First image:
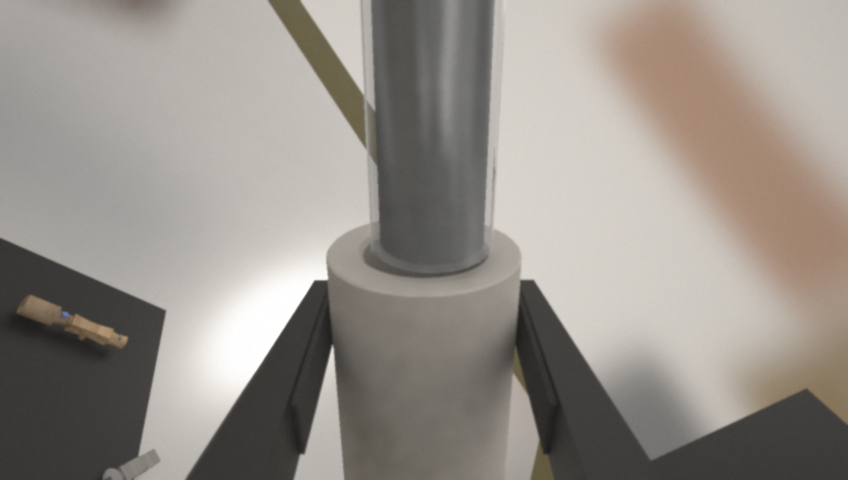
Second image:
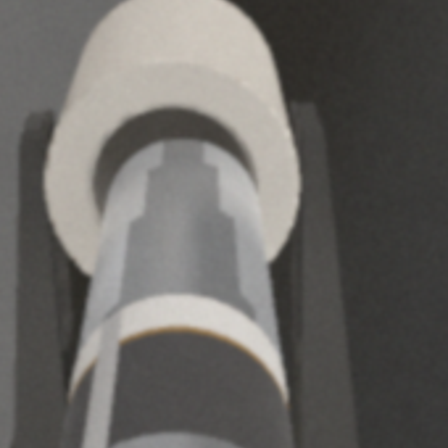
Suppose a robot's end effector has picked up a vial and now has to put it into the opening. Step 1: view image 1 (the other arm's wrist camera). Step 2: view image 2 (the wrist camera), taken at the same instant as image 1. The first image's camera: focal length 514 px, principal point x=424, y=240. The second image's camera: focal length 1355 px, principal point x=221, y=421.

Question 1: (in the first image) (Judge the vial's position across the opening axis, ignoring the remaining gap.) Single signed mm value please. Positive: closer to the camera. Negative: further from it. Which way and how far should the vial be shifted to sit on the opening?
-3.6

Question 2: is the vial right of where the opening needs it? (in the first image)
yes
